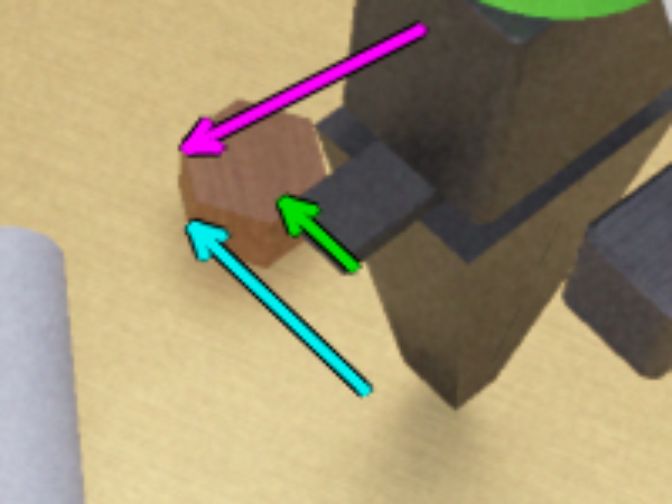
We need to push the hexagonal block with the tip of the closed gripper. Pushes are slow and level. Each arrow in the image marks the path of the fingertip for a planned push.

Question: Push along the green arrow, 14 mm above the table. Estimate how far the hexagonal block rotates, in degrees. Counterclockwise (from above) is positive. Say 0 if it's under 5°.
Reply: 0
